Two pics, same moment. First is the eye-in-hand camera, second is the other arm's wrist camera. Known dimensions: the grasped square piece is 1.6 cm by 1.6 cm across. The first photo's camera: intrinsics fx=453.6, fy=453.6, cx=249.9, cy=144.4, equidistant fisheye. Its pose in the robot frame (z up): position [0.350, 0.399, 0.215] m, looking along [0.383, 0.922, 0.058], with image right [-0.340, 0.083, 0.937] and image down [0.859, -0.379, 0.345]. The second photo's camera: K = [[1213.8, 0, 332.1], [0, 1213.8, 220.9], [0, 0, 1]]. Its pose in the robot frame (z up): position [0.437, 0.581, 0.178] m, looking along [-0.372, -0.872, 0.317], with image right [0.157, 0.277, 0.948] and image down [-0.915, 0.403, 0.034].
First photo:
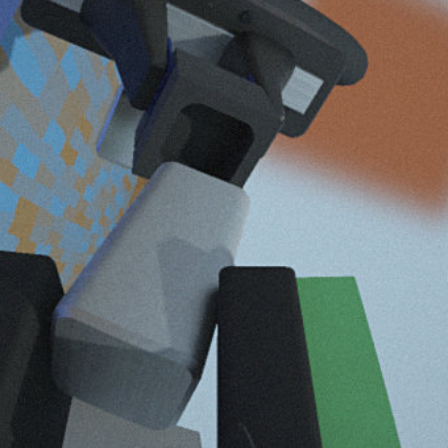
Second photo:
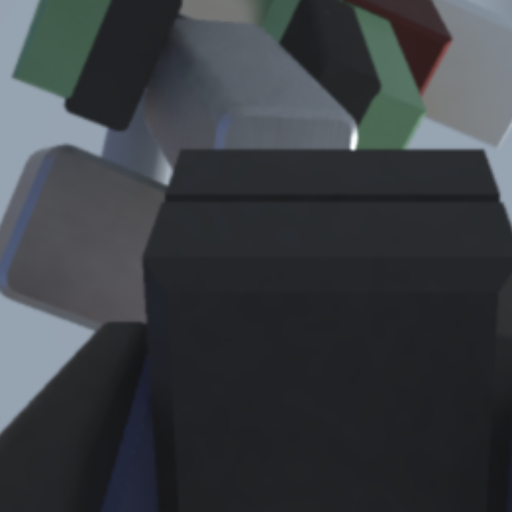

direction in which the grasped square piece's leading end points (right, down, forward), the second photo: [0.33, 0.41, -0.85]
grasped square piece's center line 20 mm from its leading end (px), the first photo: (158, 288)
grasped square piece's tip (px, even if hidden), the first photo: (194, 212)
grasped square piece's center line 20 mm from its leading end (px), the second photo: (236, 117)
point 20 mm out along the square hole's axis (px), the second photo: (332, 203)
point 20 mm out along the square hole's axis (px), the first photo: (217, 198)
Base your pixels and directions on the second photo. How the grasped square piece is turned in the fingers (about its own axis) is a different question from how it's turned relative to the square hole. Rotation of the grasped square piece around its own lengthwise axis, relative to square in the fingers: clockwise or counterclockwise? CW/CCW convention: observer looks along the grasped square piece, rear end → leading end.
clockwise
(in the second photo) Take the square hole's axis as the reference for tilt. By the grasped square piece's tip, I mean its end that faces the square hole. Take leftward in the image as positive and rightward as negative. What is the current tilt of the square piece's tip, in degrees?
-19°
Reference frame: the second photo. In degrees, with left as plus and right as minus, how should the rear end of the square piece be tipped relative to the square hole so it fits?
-19°
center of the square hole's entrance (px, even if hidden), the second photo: (332, 286)
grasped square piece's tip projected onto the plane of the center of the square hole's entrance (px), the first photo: (185, 138)
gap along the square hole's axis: 27.5 mm
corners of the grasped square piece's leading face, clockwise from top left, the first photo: (166, 160), (249, 193), (221, 259), (145, 229)
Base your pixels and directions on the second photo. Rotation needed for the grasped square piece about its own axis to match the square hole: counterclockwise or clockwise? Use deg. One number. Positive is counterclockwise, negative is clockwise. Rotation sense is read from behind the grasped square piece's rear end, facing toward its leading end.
-9
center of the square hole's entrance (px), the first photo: (206, 147)
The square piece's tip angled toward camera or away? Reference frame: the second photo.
away
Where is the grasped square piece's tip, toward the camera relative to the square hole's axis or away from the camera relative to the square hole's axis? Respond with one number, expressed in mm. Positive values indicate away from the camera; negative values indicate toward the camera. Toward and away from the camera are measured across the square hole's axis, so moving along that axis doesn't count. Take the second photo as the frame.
0.5
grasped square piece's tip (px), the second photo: (283, 180)
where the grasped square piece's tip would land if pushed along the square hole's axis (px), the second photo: (272, 288)
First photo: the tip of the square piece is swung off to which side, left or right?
right
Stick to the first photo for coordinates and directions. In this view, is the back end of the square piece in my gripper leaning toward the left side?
Yes
